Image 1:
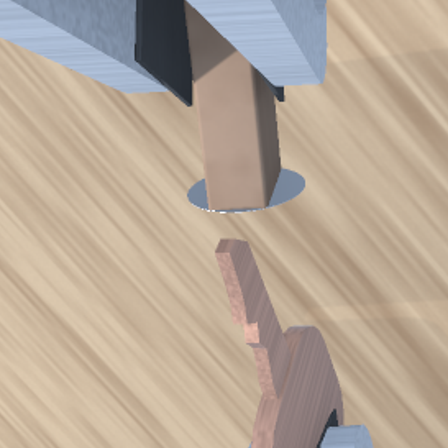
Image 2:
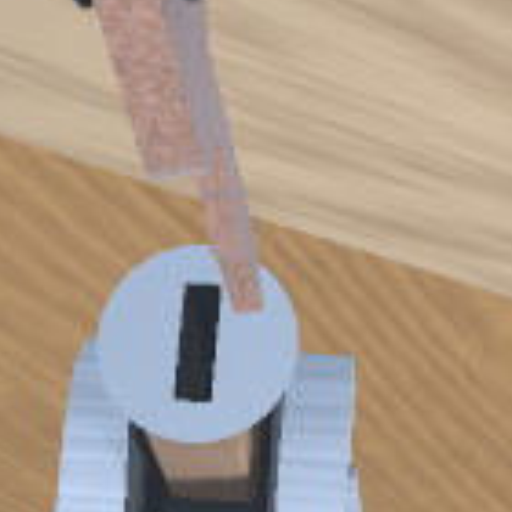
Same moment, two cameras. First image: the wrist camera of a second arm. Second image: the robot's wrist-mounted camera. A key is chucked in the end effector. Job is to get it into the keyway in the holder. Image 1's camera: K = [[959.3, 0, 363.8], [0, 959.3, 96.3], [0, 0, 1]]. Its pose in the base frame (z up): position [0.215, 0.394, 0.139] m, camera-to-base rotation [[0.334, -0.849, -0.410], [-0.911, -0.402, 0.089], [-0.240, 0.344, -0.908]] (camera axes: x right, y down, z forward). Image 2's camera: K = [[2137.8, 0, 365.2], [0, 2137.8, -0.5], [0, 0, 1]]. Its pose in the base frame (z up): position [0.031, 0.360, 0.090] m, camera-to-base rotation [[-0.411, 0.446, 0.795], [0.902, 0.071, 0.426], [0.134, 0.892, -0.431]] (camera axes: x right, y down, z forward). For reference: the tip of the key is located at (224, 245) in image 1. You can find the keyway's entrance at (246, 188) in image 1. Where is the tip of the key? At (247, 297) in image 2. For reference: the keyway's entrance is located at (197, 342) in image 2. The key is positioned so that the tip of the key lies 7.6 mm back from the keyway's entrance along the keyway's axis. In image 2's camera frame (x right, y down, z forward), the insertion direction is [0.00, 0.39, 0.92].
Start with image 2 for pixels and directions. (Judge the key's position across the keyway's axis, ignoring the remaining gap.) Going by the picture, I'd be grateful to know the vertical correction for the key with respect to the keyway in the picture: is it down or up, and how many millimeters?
Down, 1.0 mm

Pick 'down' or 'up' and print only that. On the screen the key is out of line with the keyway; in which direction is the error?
up

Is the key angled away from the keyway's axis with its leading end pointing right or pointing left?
right

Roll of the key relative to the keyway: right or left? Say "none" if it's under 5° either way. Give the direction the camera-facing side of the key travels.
right

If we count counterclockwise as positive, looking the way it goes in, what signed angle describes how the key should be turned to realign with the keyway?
-11°

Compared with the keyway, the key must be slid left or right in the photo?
Left

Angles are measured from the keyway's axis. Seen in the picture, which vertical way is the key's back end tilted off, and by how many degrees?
Up, 19°

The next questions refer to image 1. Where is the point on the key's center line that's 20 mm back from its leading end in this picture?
(269, 356)

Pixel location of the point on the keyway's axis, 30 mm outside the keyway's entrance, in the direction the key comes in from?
(271, 417)

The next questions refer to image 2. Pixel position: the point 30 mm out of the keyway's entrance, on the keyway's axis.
(159, 204)

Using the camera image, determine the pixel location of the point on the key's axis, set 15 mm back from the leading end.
(209, 151)

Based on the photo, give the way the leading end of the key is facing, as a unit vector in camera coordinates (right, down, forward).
[0.10, 0.66, 0.74]

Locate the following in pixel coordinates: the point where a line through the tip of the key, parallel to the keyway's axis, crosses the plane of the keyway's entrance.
(253, 327)

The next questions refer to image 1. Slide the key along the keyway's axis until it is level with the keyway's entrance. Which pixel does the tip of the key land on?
(217, 185)

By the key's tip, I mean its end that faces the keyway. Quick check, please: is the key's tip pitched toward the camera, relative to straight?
Yes

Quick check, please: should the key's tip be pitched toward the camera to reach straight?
No

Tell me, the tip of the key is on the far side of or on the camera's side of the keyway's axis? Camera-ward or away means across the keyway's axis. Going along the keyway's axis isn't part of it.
far side
